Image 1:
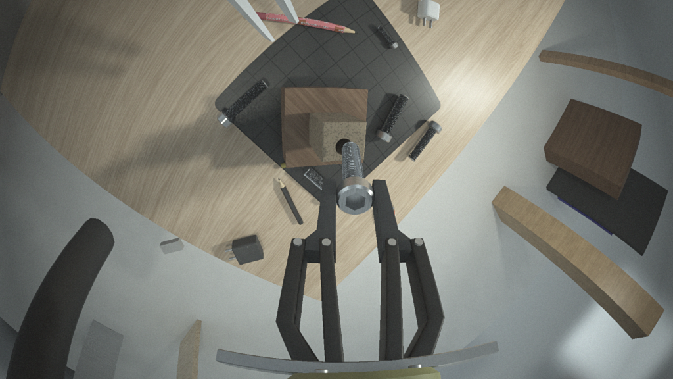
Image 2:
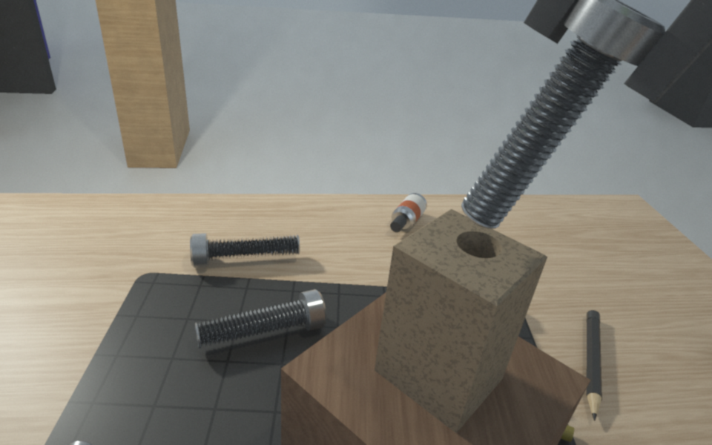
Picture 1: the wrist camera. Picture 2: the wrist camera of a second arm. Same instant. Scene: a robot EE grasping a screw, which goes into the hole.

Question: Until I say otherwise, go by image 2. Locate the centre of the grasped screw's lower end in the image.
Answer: (479, 215)
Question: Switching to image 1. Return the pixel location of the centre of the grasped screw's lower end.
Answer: (350, 149)
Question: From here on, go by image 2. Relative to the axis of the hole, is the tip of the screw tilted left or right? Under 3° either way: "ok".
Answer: left
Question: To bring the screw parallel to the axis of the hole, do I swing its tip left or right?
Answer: right
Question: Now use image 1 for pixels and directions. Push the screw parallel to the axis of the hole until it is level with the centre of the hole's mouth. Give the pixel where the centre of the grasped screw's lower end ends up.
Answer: (346, 145)
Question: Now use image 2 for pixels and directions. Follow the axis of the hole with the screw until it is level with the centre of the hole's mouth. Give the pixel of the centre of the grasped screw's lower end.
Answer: (472, 242)
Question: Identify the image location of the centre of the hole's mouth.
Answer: (479, 244)
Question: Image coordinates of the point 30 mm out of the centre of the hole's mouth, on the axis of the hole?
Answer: (498, 173)
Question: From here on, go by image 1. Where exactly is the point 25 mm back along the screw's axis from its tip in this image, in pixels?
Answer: (351, 162)
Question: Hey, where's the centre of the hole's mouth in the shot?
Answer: (343, 146)
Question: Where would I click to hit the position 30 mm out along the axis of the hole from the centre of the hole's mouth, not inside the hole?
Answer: (354, 156)
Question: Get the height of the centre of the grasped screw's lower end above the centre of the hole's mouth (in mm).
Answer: 12.4
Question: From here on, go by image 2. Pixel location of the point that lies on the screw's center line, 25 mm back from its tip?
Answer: (518, 160)
